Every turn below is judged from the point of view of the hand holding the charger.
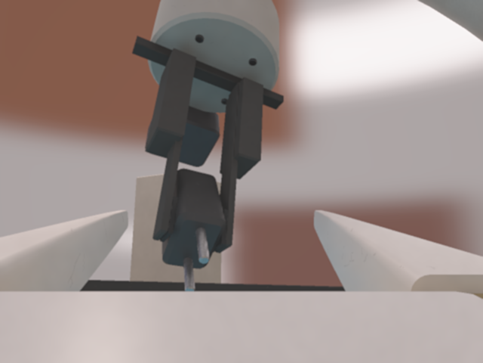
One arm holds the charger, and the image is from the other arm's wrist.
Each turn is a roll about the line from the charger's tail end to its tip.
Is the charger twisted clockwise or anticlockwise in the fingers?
Clockwise
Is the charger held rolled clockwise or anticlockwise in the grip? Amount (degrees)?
Clockwise, 3°
